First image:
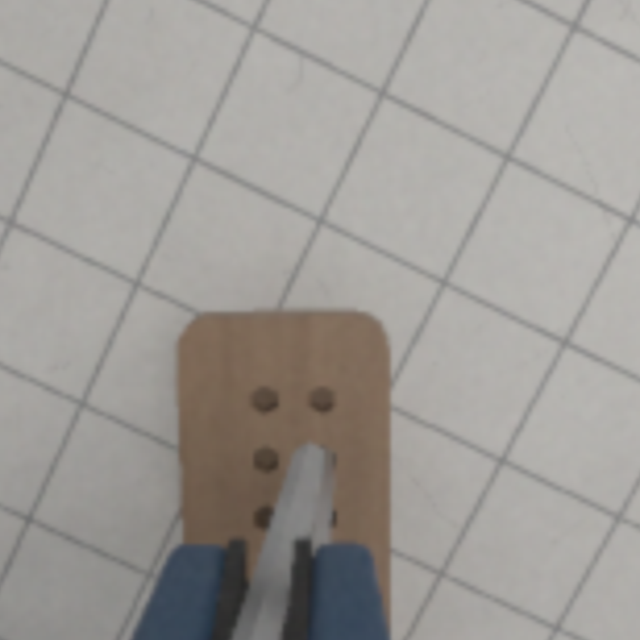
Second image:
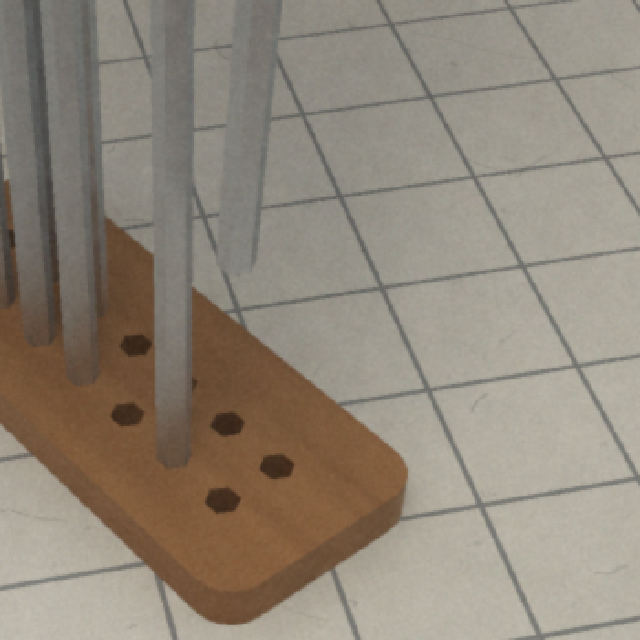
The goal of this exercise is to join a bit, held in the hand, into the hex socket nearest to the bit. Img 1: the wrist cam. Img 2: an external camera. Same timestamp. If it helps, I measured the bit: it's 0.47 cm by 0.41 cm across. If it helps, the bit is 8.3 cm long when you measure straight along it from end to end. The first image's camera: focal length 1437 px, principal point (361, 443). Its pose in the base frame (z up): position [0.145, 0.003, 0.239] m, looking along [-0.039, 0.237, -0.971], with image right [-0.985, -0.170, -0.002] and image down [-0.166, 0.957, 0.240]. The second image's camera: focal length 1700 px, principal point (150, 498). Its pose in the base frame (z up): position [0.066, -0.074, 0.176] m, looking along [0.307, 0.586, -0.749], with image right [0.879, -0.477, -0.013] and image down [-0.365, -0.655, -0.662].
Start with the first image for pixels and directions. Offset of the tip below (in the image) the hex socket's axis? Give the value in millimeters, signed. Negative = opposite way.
-0.5
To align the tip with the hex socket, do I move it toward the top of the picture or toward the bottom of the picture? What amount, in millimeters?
Down, 0.5 mm
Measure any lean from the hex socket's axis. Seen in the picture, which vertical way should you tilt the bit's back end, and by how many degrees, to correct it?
Down, 2°
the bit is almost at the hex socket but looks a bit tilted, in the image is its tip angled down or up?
its tip is angled down.
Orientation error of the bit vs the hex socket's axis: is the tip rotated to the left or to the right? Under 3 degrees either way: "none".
none
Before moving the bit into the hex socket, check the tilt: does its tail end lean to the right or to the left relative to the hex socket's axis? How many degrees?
Left, 1 degree
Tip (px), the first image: (310, 458)
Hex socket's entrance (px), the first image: (322, 399)
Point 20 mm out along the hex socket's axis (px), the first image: (318, 427)
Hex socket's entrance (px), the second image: (222, 500)
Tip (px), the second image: (235, 264)
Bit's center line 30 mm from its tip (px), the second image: (255, 39)
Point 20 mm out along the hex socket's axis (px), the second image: (225, 393)
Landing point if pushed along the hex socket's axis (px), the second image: (228, 500)
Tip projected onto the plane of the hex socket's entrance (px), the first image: (319, 396)
